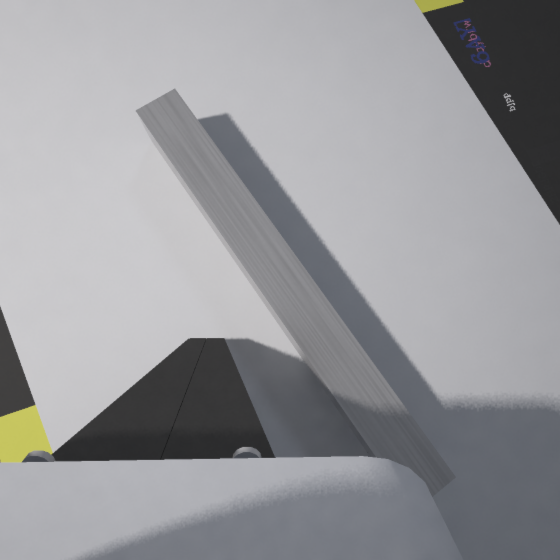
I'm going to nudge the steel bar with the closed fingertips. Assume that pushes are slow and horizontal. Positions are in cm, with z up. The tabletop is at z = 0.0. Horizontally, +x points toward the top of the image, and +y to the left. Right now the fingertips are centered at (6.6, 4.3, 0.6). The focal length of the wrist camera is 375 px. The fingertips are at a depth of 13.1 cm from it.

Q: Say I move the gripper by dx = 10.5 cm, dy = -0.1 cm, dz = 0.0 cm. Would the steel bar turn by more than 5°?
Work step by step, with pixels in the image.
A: The push goes from (207, 349) to (220, 84).
In the image, it goes mostly up.
The center of mass is at (281, 284).
The push's line passes left of the center of mass.
Pushing up, left of the center of mass, turns it clockwise.
Answer: Yes.

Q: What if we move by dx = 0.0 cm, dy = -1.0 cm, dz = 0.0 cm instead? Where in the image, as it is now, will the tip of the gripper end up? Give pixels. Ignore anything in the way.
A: (236, 349)
